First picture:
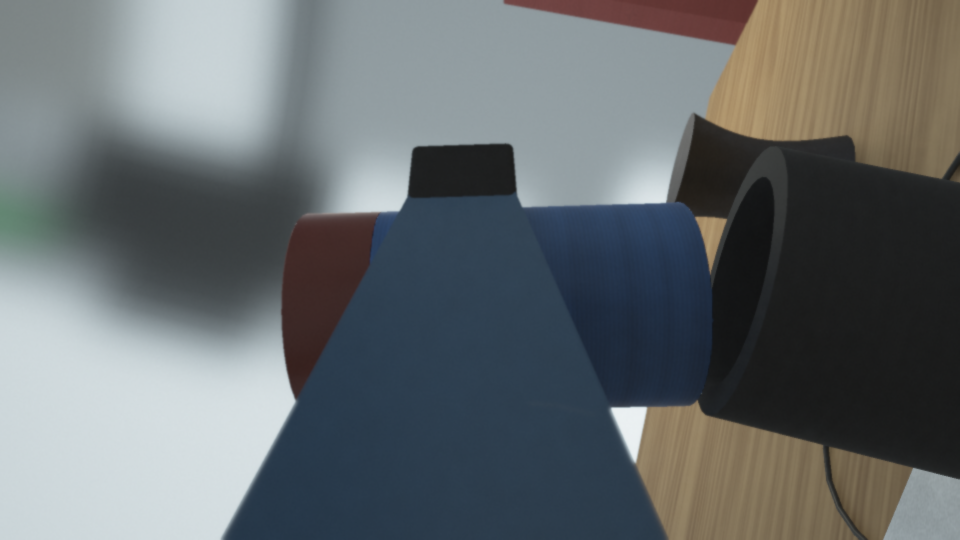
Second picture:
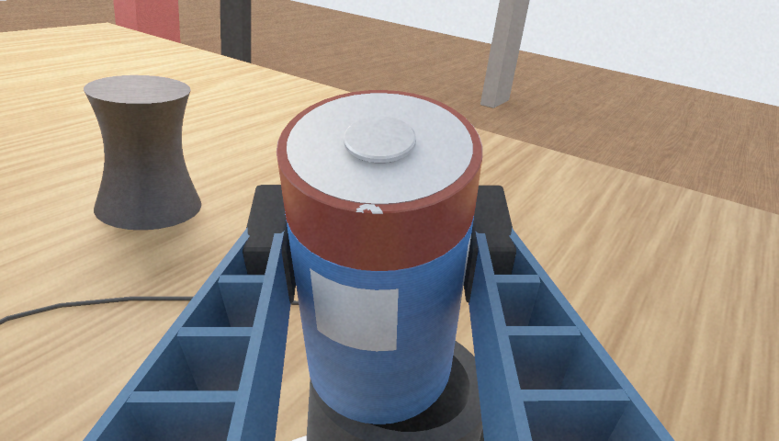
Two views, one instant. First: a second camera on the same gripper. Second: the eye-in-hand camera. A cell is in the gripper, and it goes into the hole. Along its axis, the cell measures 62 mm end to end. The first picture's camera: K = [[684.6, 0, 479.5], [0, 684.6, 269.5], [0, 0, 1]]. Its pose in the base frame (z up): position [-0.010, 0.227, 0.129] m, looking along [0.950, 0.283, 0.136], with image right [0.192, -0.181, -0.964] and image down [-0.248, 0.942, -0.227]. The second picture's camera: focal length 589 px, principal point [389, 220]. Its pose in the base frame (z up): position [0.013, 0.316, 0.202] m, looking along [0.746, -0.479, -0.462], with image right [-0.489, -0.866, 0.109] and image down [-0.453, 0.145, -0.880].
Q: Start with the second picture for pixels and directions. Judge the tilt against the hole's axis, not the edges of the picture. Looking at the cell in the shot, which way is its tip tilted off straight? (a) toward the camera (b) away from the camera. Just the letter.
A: b
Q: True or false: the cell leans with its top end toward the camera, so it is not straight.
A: True
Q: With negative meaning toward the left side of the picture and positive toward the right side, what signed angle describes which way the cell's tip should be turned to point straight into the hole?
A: -4°
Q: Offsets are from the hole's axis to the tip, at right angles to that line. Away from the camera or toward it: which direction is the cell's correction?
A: Away from the camera.
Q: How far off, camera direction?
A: 2.4 mm too close to the camera.
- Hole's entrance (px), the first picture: [734, 281]
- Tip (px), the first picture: [681, 303]
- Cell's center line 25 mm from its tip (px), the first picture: [528, 307]
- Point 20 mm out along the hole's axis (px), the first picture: [609, 253]
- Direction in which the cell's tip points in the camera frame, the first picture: [1.00, -0.03, -0.01]
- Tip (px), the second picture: [379, 358]
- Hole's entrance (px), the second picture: [400, 376]
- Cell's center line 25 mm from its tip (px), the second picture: [379, 288]
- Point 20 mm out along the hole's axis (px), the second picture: [410, 309]
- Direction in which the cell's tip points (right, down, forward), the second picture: [-0.01, 0.73, 0.69]
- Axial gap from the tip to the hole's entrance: 6.8 mm
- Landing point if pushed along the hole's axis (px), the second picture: [376, 380]
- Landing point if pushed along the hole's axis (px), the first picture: [723, 313]
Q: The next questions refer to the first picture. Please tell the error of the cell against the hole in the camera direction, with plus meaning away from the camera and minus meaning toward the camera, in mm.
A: +2.5 mm
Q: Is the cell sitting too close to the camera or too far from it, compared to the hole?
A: Too far
